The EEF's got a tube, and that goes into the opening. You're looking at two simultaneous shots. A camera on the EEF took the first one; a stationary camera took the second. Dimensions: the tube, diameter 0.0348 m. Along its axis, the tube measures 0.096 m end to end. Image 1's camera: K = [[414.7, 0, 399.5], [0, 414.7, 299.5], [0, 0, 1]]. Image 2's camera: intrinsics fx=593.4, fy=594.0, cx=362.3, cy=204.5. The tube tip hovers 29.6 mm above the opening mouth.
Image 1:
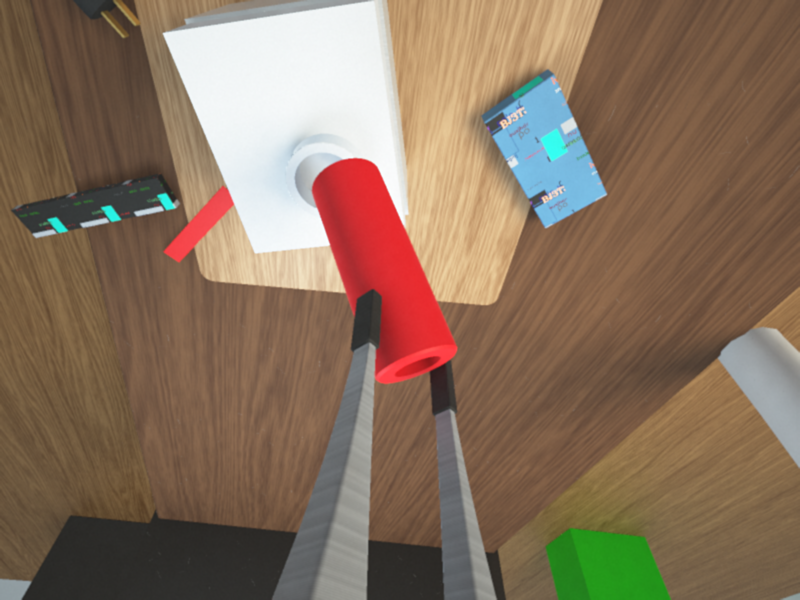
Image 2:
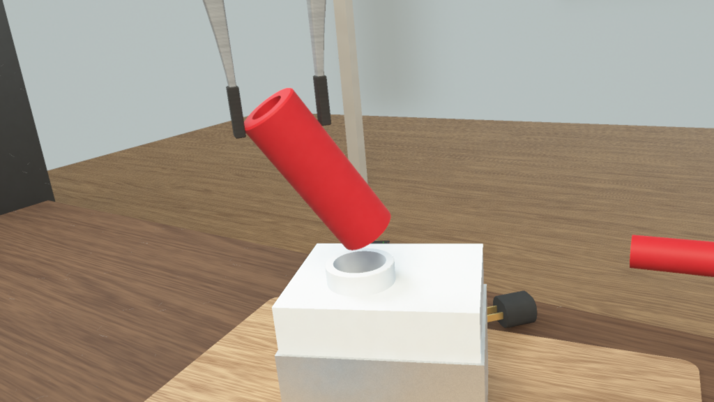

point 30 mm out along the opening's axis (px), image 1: (318,209)
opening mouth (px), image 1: (326,183)

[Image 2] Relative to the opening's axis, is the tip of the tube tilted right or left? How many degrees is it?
right, 30°

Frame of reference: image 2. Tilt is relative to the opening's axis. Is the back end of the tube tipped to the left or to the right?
left
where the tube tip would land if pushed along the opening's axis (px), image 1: (352,161)

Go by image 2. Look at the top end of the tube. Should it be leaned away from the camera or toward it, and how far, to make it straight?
Away from the camera, 12 degrees

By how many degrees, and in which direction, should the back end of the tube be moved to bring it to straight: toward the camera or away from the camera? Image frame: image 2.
12°, away from the camera
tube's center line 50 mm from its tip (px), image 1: (380,270)
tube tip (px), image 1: (347,184)
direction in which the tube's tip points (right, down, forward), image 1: [-0.34, -0.86, 0.38]
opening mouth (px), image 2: (359,261)
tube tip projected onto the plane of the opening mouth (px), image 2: (370,273)
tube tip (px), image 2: (366,229)
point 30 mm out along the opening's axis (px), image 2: (355,218)

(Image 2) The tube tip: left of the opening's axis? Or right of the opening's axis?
right

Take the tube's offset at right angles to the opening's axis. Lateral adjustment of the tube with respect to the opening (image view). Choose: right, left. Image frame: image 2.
Left

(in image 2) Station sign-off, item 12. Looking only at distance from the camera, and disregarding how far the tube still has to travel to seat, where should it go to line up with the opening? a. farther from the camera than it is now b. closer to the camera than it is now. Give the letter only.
a

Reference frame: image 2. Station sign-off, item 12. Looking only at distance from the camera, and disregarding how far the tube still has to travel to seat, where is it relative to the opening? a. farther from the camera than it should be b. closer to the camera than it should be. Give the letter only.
b
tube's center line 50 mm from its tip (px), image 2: (317,169)

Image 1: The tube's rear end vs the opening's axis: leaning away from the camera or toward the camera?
away

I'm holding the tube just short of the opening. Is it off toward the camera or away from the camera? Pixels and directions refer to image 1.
It's off toward the camera.

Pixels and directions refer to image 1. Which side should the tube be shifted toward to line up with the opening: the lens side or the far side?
the far side
